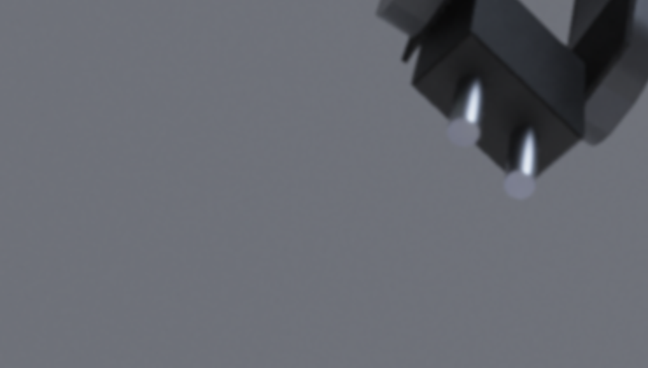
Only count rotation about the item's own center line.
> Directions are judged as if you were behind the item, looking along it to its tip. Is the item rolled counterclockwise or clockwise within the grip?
Counterclockwise
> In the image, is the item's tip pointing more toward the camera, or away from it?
Toward
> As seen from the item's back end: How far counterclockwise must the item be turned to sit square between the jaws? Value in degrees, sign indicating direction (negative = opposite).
-13
